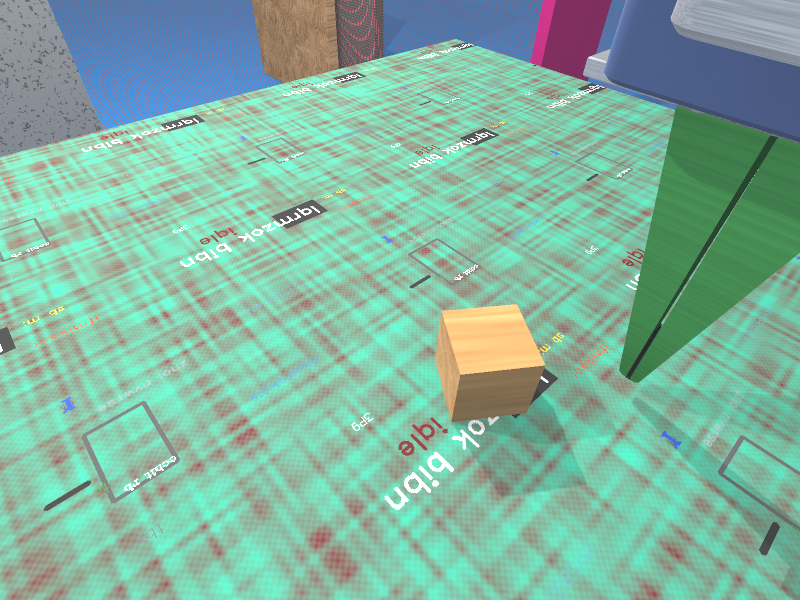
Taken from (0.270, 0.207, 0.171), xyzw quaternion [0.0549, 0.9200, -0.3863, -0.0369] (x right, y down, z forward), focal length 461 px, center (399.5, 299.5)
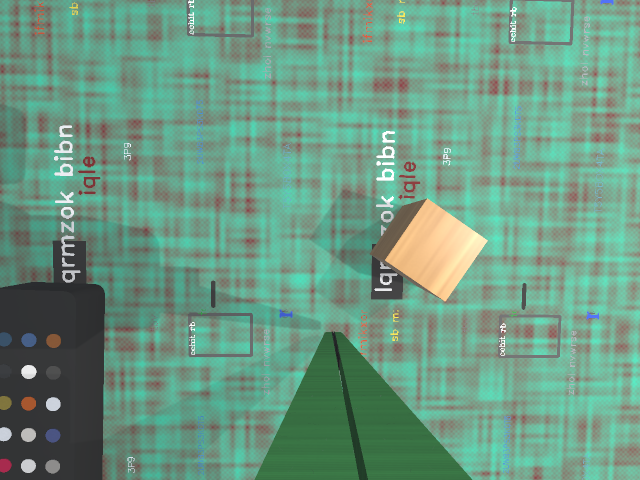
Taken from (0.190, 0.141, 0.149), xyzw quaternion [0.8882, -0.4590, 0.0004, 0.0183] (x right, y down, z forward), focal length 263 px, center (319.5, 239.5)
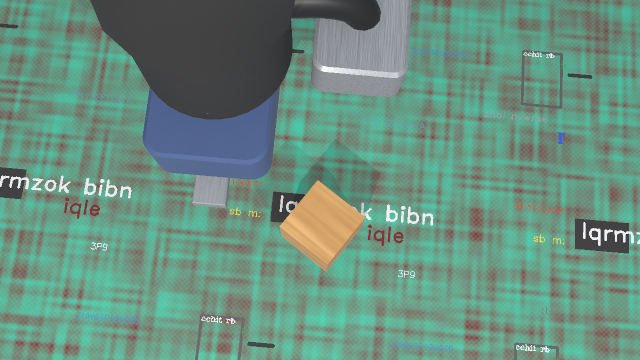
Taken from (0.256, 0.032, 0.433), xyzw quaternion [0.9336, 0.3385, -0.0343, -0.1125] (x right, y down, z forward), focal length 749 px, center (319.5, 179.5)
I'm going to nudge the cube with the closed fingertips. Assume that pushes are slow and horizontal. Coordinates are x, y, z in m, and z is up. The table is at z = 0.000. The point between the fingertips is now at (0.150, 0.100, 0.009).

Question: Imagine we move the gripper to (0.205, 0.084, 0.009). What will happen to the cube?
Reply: It slides, and turns counterclockwise by about 30° (seen from above).

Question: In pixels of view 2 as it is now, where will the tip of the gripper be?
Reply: (416, 269)

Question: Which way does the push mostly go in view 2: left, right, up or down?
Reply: right

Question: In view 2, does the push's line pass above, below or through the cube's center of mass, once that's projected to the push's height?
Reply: Below it

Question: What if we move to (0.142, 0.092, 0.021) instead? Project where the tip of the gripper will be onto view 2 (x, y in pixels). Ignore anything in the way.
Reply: (340, 368)
